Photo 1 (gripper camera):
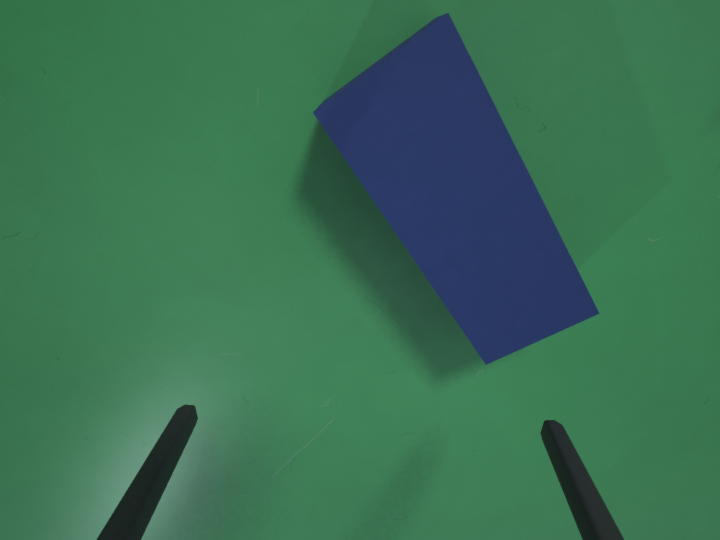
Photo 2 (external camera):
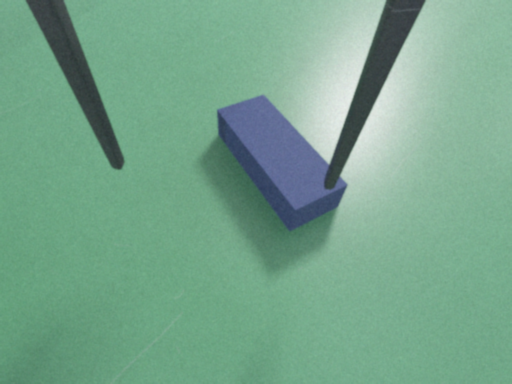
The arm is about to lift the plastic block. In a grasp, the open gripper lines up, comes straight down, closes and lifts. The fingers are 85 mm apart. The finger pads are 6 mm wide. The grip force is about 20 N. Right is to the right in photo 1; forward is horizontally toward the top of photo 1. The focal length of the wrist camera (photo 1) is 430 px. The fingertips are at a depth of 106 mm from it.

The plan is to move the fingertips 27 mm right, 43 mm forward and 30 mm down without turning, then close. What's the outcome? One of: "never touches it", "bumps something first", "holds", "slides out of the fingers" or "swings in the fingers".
holds
